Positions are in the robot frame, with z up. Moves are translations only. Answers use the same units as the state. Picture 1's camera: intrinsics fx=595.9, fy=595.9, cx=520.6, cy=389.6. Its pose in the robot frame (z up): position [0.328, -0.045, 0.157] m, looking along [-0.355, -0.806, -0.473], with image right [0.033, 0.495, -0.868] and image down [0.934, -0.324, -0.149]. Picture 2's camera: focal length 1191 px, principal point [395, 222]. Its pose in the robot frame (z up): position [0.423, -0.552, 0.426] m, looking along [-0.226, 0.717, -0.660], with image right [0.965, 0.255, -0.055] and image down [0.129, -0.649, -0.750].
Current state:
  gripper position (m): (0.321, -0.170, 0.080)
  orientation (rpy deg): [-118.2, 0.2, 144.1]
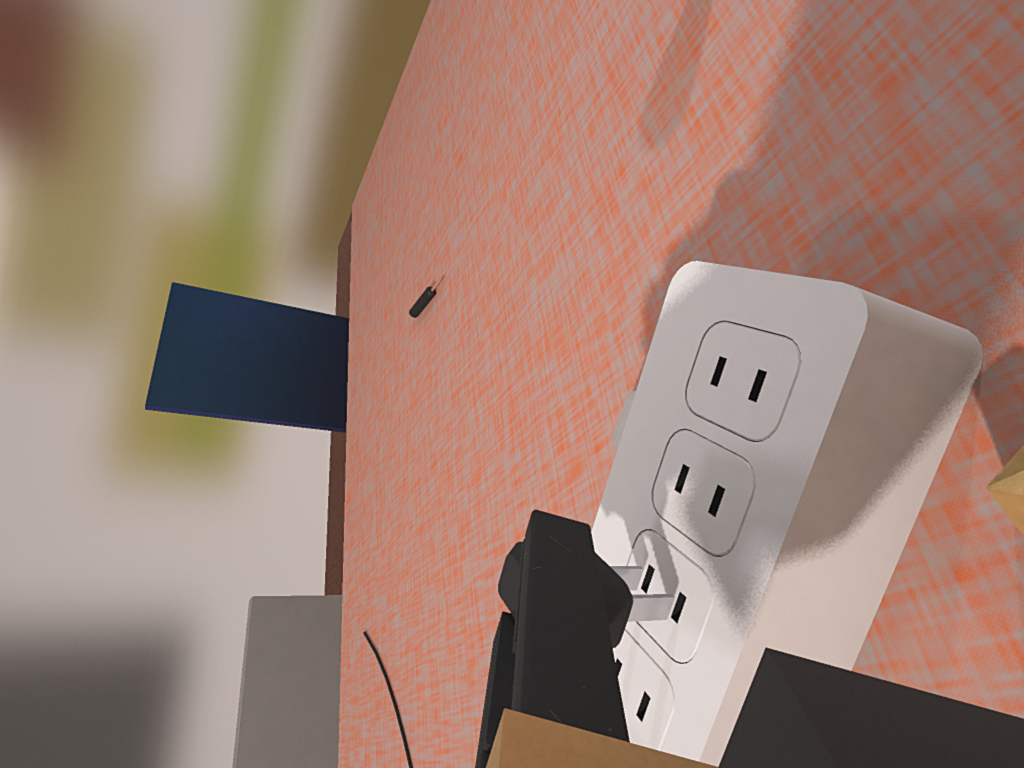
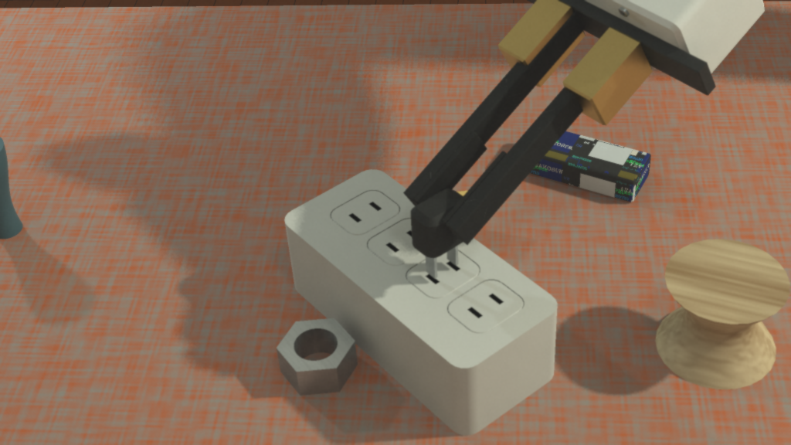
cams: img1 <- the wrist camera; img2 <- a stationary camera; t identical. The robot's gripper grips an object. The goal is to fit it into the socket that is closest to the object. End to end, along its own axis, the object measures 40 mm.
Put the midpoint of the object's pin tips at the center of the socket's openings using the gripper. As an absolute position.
(0.321, -0.170, 0.077)
